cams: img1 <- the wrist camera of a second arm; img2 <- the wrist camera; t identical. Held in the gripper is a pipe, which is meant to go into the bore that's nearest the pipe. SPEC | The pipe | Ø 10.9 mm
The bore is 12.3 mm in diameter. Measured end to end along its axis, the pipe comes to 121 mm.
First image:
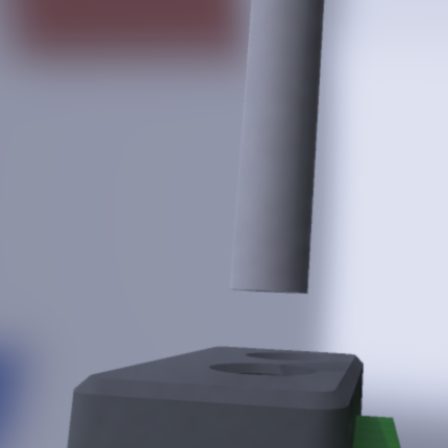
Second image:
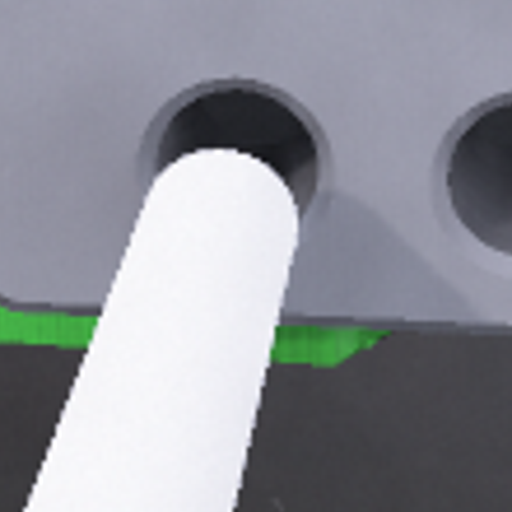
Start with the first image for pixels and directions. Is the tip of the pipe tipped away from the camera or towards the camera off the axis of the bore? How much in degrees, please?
0°
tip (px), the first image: (269, 291)
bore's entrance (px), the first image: (263, 368)
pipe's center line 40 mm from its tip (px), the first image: (286, 23)
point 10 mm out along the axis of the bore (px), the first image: (268, 295)
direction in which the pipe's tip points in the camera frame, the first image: [-0.05, 0.99, -0.15]
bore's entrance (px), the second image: (235, 173)
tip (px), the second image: (220, 222)
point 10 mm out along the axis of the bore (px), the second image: (221, 219)
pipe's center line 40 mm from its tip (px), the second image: (146, 464)
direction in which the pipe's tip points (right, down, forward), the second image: [0.08, -0.38, 0.92]
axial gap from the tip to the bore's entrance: 10.6 mm
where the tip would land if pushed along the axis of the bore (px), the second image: (236, 173)
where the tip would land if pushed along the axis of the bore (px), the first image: (263, 368)
